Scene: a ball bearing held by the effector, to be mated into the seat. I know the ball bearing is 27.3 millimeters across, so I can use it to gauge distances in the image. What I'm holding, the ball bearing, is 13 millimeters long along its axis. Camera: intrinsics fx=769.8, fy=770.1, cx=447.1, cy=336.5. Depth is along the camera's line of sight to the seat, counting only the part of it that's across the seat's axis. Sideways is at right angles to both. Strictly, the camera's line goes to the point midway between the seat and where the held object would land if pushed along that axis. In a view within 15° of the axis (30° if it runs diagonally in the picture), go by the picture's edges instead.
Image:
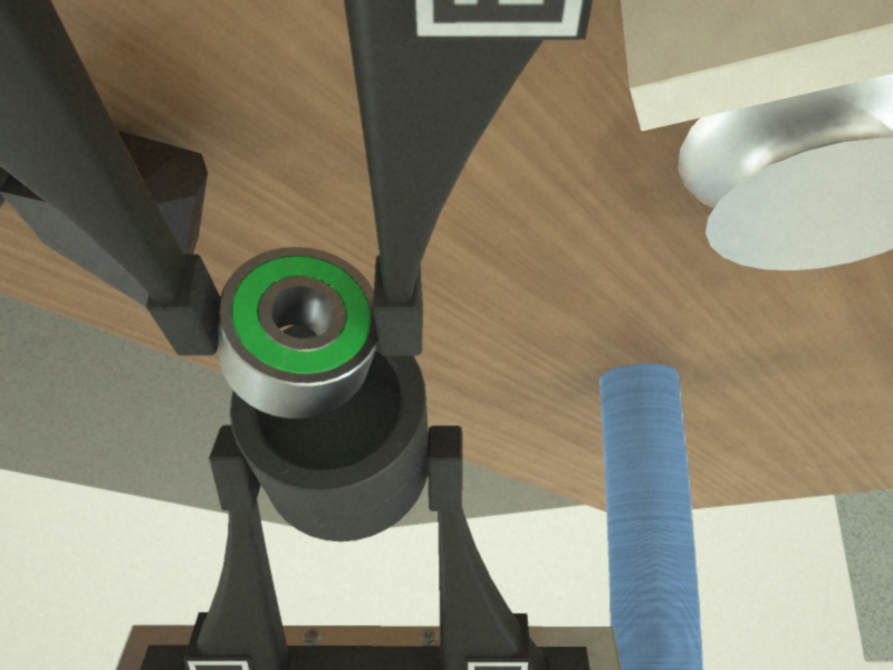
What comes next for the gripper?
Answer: Tilt the ball bearing's tail end 13° left and 6° farther from the camera, pivoting on its leading end. Shift the ball bearing 3 mm right and 5 mm closer to the camera. Then push it straight in.
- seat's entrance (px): (328, 397)
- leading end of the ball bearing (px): (296, 349)
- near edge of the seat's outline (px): (349, 461)
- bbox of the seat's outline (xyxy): [254, 336, 400, 465]
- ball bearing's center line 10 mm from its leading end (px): (301, 321)
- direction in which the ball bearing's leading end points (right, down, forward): [-0.25, 0.49, 0.84]
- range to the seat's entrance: 15.1 cm
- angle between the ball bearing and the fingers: 15°

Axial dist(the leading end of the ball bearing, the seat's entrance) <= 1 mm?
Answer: no
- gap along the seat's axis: 12 mm
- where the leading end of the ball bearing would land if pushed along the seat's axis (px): (306, 380)
